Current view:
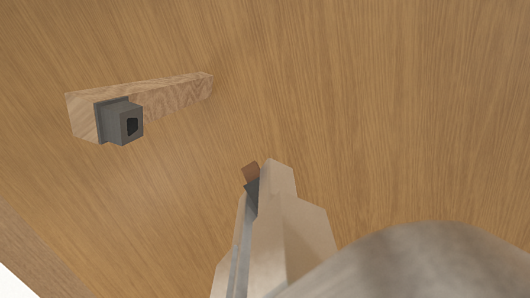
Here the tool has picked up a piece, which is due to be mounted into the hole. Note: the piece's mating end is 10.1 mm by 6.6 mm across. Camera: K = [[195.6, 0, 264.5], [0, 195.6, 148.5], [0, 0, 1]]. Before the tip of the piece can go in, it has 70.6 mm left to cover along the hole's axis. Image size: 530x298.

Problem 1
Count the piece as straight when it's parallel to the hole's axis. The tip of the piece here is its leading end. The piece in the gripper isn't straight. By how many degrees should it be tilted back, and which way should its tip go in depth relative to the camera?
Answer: 17°, tip toward the camera

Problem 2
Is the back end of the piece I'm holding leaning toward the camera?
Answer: Yes.

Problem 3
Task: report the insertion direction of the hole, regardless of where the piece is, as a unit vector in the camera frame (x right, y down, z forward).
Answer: [-0.95, -0.32, 0.04]

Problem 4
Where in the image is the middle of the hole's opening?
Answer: (132, 125)

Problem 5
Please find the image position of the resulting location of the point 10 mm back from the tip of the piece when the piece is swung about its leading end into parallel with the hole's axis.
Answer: (266, 170)

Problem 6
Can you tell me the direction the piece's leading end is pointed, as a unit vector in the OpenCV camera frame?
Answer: [-0.42, -0.85, 0.32]

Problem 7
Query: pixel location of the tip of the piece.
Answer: (249, 165)

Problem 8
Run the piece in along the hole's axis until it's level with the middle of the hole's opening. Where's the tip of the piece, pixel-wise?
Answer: (138, 126)

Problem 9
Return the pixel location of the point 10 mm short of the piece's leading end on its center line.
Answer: (257, 180)

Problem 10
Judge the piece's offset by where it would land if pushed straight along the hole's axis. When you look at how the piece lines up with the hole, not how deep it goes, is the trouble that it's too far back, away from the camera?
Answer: Yes

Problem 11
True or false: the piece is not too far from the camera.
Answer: False

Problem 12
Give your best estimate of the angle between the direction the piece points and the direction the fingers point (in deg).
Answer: 44°

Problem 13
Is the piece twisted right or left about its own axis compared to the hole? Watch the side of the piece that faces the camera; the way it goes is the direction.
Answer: Right

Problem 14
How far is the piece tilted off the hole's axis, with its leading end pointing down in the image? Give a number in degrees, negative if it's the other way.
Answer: -44

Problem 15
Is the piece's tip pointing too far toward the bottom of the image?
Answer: No
